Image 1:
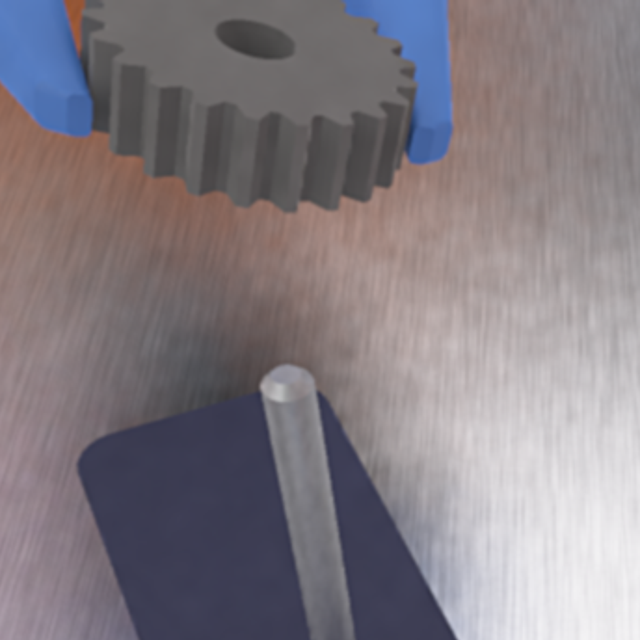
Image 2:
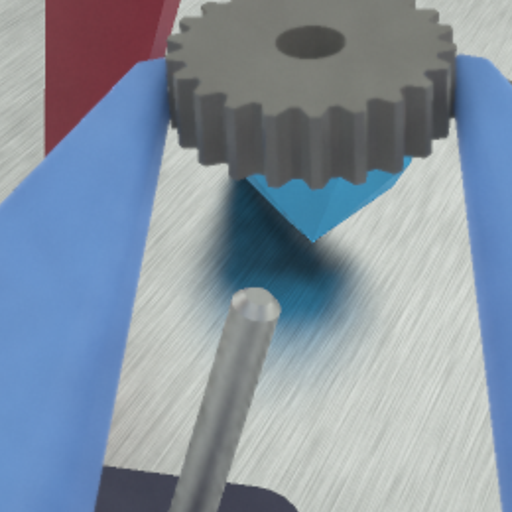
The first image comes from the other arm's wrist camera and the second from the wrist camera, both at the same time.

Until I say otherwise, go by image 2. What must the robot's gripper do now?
Tilt the grasped gear's upper end 16° right and 3° farther from the camera, pivoting on its leading end. Move the grasped gear 3 mm farther from the camera. Then push it straight on.
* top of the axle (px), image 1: [285, 374]
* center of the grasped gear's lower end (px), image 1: [245, 125]
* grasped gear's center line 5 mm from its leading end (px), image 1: [252, 66]
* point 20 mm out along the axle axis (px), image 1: [252, 189]
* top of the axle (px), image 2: [258, 296]
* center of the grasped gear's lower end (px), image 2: [312, 110]
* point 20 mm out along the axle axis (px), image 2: [308, 136]
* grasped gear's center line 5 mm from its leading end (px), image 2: [311, 63]
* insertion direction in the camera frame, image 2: [-0.26, 0.85, 0.45]
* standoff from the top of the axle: 24 mm
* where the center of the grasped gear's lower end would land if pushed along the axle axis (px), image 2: [251, 310]
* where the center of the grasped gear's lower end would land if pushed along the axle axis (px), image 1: [286, 357]
